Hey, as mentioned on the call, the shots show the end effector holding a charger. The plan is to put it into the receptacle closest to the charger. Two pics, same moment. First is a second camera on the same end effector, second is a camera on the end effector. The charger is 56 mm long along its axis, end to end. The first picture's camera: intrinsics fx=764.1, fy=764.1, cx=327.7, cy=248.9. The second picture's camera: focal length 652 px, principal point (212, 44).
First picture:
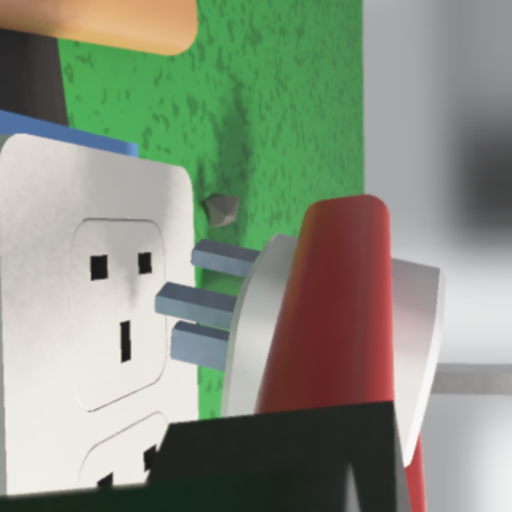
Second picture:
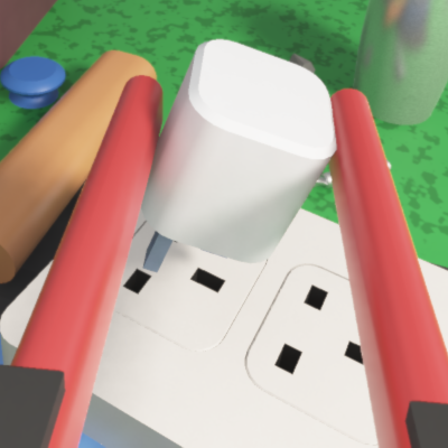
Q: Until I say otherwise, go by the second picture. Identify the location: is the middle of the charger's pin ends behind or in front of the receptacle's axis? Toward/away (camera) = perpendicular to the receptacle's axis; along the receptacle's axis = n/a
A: in front

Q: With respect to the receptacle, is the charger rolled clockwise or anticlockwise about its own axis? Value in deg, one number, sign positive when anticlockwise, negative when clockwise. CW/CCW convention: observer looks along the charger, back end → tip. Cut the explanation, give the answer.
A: 23
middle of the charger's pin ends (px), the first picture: (175, 310)
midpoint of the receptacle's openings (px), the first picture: (124, 307)
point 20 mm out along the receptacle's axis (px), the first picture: (209, 307)
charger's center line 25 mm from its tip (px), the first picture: (285, 335)
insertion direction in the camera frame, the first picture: [-0.98, 0.02, 0.20]
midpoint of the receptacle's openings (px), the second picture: (185, 268)
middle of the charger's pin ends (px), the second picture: (188, 241)
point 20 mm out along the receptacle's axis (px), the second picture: (191, 219)
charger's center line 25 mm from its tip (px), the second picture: (220, 179)
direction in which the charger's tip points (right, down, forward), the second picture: [-0.35, 0.80, 0.49]
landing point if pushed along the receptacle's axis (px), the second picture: (185, 271)
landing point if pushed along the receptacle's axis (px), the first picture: (123, 310)
